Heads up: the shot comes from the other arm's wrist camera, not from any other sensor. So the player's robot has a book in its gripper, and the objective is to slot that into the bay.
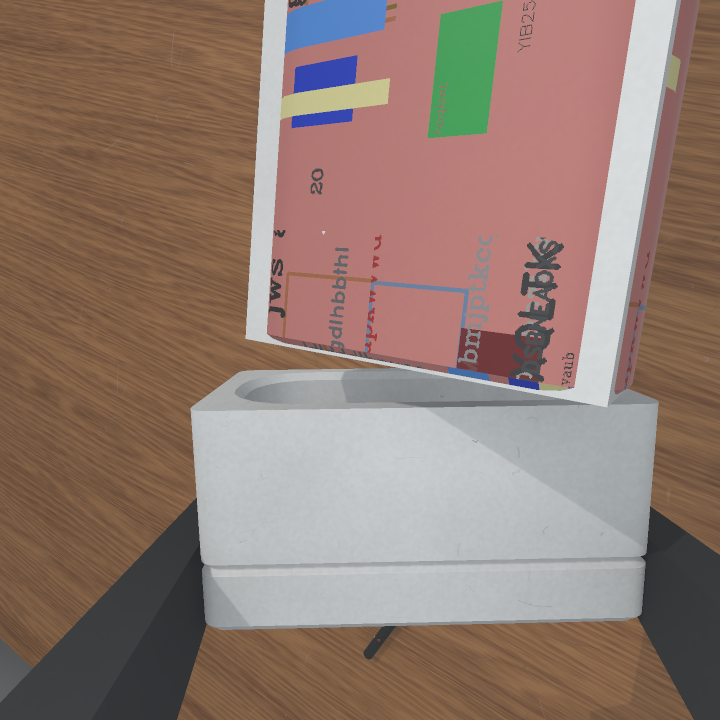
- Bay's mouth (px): x=414, y=384
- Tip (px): x=423, y=361
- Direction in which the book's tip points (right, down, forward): [-0.09, 0.98, 0.15]
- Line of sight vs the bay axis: 79°
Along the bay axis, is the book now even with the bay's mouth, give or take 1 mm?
No
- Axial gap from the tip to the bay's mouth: 0.006 m
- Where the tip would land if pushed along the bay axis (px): x=423, y=401
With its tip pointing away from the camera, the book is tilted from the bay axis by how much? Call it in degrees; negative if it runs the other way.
-1
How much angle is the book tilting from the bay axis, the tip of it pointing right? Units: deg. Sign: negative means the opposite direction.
-6
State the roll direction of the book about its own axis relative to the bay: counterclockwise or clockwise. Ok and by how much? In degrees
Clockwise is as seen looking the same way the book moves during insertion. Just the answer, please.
Clockwise, 34°
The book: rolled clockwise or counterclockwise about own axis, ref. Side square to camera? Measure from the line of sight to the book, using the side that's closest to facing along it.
Clockwise
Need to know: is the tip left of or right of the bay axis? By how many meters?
Right, 0.001 m
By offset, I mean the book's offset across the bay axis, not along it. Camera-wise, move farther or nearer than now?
Farther
